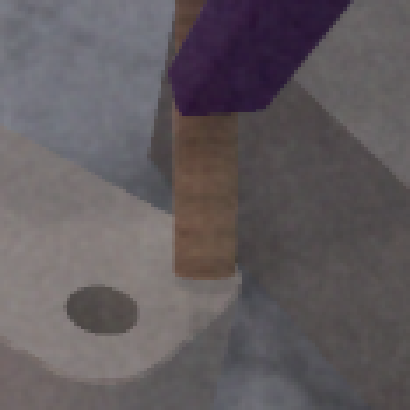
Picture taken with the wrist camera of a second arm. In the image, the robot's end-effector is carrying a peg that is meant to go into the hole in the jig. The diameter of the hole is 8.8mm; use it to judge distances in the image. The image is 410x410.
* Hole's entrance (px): (102, 310)
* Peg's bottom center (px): (204, 272)
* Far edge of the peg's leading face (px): (208, 264)
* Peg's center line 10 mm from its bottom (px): (205, 189)
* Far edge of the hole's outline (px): (107, 286)
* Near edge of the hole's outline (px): (96, 334)
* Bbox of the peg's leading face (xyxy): [173, 264, 236, 280]
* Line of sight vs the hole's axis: 49°
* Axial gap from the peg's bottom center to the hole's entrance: 5 mm
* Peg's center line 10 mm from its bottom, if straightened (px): (219, 206)
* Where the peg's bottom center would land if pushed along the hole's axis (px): (198, 301)

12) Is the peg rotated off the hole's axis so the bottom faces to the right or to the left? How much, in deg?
10° right

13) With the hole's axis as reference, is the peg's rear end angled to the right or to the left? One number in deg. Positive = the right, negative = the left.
-10

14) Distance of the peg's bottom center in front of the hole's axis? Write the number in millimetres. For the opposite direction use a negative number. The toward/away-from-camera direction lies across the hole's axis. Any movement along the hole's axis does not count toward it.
-5

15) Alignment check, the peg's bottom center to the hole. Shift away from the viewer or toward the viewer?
Toward

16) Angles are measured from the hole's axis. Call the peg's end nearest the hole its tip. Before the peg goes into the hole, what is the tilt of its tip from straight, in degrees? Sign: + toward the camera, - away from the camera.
+25°
